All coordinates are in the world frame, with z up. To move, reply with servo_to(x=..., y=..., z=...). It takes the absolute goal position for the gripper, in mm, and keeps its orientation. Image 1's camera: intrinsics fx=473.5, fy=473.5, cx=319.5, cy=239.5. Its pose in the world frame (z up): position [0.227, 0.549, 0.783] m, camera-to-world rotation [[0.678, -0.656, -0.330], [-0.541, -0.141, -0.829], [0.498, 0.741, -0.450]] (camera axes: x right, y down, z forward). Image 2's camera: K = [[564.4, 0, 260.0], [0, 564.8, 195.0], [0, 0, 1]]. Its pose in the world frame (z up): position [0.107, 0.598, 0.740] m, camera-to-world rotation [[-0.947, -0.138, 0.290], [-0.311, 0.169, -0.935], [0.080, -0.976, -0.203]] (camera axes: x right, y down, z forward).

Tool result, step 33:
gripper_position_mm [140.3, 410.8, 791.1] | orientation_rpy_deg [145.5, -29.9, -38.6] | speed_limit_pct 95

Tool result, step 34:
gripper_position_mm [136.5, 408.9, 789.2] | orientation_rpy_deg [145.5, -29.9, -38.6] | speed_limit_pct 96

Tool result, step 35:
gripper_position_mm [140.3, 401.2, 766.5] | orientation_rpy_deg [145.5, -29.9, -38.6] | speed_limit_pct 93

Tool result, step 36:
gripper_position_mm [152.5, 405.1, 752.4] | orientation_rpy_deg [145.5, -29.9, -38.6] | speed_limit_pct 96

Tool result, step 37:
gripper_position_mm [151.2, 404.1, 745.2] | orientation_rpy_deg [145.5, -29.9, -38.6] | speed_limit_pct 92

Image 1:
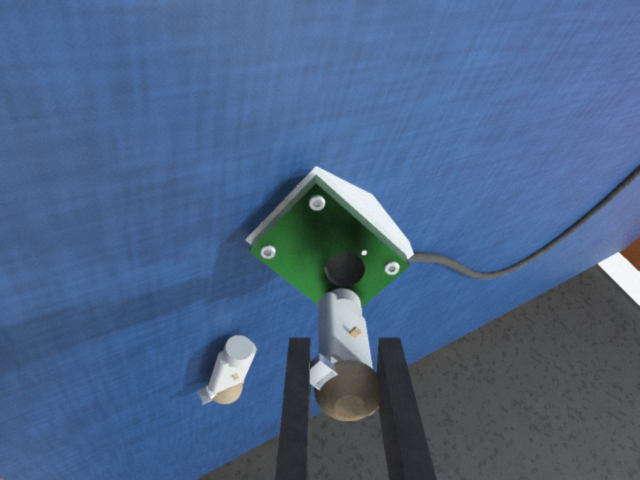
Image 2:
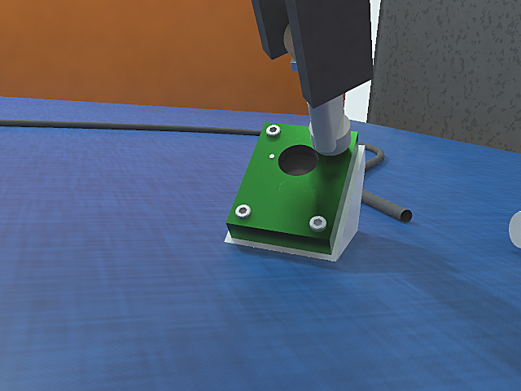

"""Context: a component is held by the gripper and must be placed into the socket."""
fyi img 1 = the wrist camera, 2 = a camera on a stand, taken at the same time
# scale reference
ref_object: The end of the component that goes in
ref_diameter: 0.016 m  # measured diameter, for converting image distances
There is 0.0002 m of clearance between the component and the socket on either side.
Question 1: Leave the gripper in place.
servo_to(x=151.2, y=404.1, z=745.2)
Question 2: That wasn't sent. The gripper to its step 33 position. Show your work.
Now at [151.2, 404.1, 745.2]
Move by [-10.9, 6.7, 45.9]
x: 151.2 - 10.9 = 140.3
y: 404.1 + 6.7 = 410.8
z: 745.2 + 45.9 = 791.1
So: servo_to(x=140.3, y=410.8, z=791.1)
